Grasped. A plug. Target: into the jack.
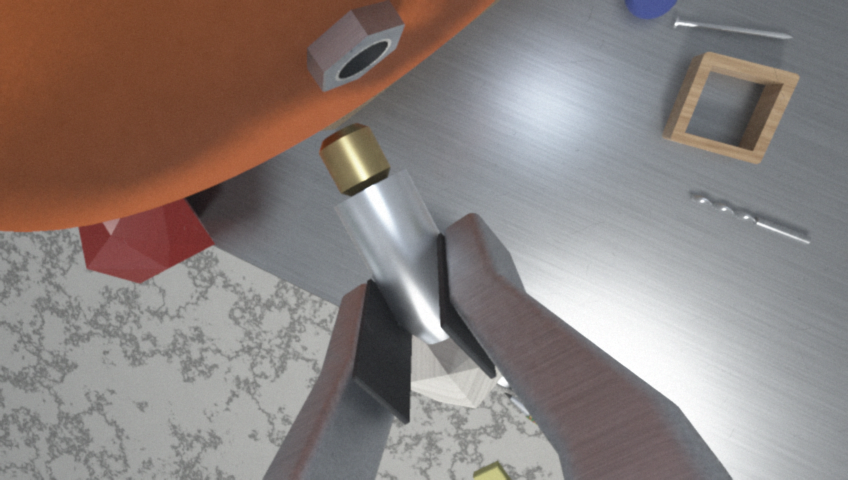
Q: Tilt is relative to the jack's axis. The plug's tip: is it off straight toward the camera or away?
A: Toward, by 2°.

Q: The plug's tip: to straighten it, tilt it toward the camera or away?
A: Away, by 2°.

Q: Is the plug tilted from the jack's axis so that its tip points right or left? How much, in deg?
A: Right, 6°

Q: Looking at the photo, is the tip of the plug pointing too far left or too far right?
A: It's pointing too far right.

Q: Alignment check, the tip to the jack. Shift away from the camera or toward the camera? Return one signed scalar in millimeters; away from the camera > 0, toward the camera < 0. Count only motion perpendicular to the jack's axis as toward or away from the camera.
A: 1.3

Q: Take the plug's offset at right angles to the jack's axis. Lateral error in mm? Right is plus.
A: -13.5 mm

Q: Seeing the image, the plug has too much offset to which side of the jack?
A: The left
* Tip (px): (340, 132)
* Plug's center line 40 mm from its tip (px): (423, 286)
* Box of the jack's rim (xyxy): [338, 40, 388, 78]
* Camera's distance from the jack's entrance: 12.6 cm
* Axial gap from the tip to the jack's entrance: 10.5 mm
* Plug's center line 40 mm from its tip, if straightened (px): (439, 277)
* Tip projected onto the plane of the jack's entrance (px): (313, 93)
